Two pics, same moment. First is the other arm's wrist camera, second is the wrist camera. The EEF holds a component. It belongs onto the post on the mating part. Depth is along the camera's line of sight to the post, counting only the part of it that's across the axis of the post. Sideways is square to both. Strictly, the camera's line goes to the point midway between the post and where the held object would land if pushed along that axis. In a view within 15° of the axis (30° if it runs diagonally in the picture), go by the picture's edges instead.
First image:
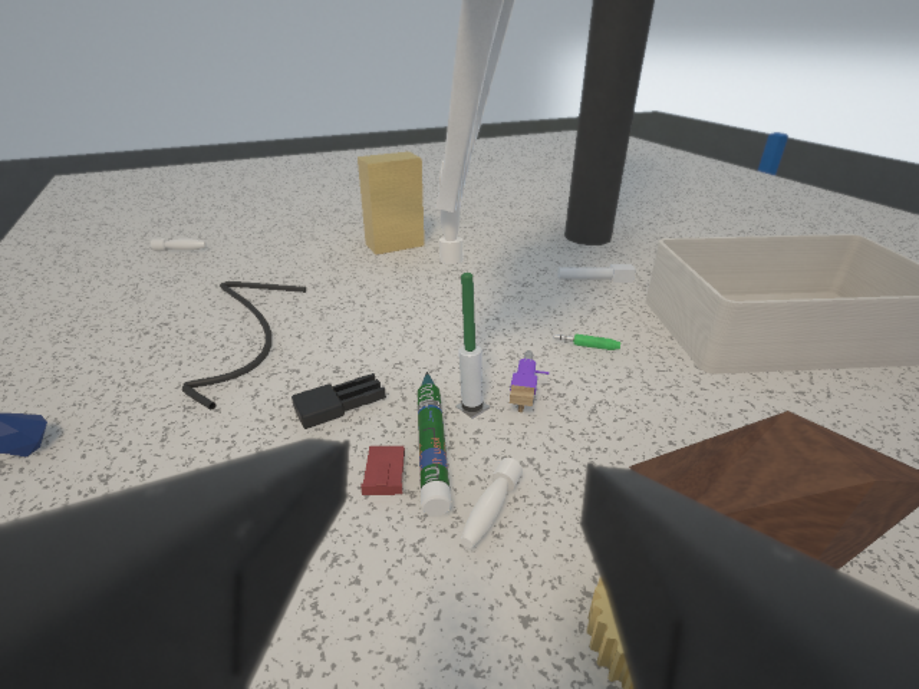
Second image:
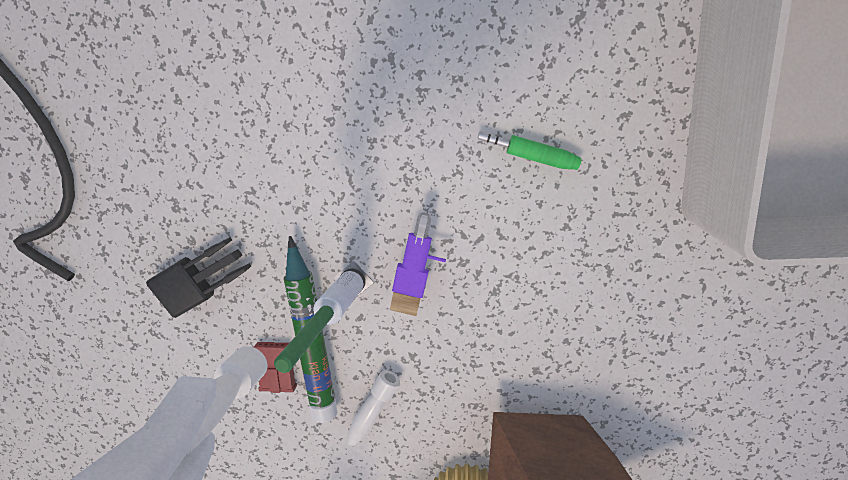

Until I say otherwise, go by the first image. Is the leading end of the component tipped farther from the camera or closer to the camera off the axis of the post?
Closer
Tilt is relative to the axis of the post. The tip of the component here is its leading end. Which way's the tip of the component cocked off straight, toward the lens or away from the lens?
Toward
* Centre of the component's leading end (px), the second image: [250, 362]
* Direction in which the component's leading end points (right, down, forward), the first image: [0.02, 0.89, 0.45]
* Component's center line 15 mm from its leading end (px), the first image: [450, 232]
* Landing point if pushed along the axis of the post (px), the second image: [259, 353]
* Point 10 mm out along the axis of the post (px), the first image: [466, 255]
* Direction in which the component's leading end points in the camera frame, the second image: [0.12, -0.25, 0.96]
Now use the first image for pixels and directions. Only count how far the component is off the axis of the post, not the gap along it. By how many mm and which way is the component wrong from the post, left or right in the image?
8 mm left
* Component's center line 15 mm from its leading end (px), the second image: [225, 387]
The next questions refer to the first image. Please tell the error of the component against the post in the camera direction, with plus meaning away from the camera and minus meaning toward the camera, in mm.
+4 mm
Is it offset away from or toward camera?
Away
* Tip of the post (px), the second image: [281, 365]
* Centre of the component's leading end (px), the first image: [451, 261]
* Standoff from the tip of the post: 6 mm
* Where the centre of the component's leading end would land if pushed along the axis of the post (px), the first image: [452, 271]
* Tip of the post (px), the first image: [467, 274]
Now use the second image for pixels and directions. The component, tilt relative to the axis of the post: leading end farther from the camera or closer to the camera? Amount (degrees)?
2 degrees farther
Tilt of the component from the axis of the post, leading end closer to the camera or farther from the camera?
Farther
